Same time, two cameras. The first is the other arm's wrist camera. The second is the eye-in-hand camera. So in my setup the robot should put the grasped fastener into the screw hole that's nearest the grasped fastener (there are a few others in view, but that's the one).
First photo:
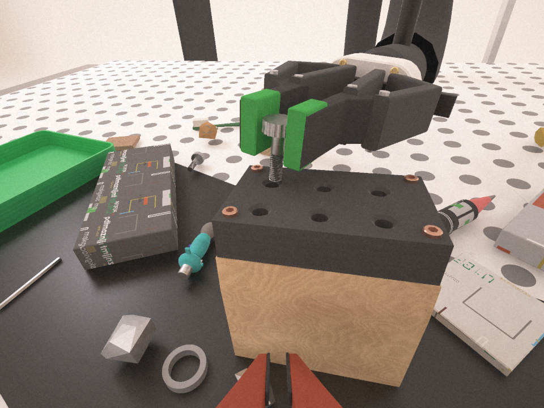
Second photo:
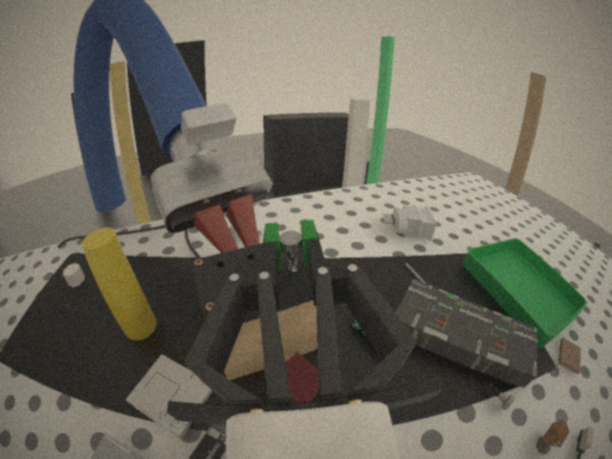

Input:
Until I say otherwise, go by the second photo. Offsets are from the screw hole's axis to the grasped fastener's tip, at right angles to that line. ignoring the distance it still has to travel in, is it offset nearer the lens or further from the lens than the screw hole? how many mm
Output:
nearer the lens, 1.9 mm
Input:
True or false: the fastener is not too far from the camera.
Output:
True
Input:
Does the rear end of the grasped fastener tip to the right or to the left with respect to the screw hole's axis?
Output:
Left
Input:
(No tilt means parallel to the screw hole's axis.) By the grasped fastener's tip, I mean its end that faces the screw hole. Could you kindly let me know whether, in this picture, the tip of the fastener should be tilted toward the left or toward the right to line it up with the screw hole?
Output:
The tip should be tilted toward the left.
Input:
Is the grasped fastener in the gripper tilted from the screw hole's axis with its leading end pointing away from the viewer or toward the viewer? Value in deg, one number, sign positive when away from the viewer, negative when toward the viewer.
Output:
1
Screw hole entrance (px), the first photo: [272, 183]
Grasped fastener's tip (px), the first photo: [275, 179]
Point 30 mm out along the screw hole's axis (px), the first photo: [270, 117]
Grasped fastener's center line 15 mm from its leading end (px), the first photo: [277, 148]
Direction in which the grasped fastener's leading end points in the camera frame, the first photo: [-0.06, 0.83, 0.56]
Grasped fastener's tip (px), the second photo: [293, 269]
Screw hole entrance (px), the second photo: [293, 268]
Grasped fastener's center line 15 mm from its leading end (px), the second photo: [291, 253]
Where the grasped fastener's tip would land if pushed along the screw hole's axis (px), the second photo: [293, 270]
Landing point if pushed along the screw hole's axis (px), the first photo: [275, 181]
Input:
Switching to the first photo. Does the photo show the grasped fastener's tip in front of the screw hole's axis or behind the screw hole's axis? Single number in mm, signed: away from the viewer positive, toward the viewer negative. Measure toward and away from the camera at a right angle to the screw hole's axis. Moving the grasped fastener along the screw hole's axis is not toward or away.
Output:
1.4
